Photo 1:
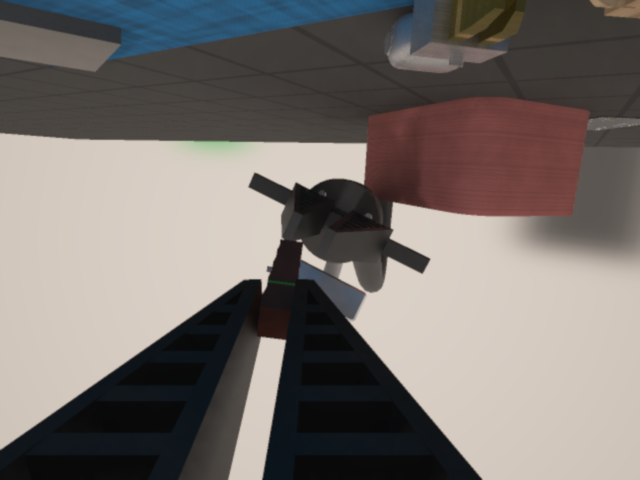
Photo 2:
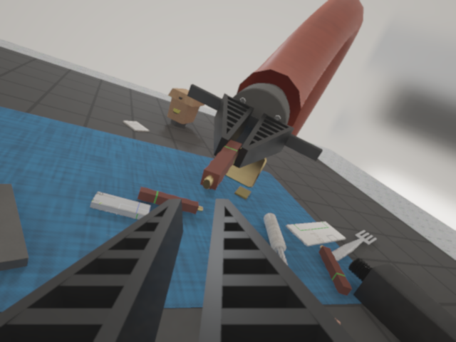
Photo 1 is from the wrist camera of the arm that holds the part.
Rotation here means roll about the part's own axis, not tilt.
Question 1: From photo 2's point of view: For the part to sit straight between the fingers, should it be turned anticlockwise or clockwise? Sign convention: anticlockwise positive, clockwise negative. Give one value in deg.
-8

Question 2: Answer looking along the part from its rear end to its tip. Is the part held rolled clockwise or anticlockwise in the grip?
Clockwise
